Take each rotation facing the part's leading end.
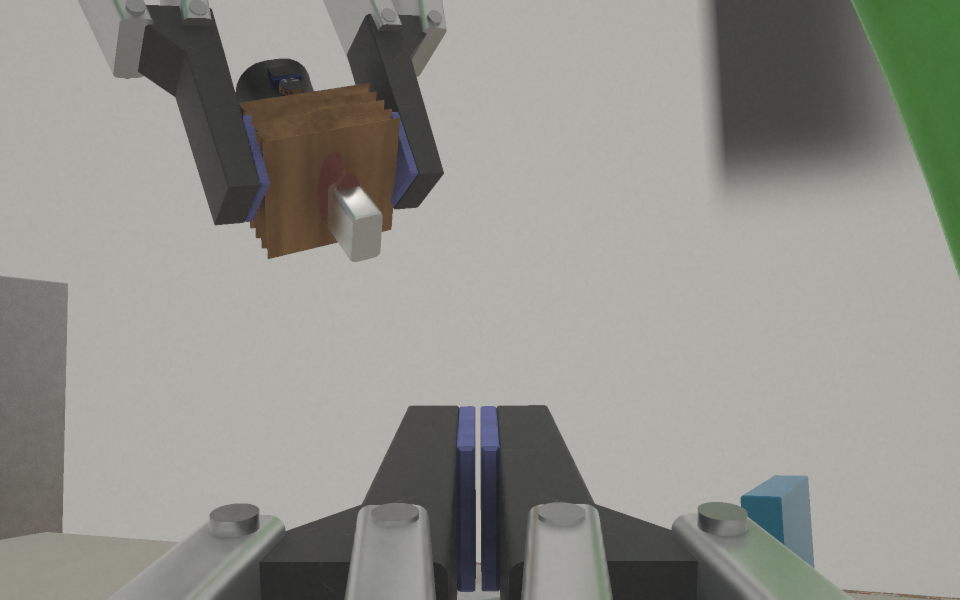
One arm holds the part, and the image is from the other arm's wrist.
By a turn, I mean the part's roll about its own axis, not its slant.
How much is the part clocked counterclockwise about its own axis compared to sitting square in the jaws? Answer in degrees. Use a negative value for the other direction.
7.6
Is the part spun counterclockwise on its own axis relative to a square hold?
yes
